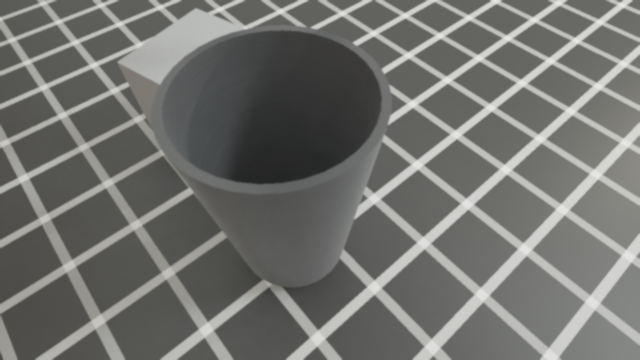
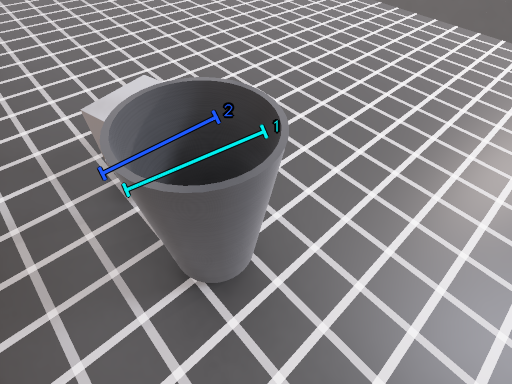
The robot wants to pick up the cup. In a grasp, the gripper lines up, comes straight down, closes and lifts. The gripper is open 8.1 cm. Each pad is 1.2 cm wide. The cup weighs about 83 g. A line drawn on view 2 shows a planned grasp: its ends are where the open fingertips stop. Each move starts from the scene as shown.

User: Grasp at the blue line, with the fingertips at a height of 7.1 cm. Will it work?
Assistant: No.

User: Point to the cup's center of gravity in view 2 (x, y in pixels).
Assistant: (208, 201)

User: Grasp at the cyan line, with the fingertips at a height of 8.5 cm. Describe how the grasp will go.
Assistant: A finger hits the cup on the way in.
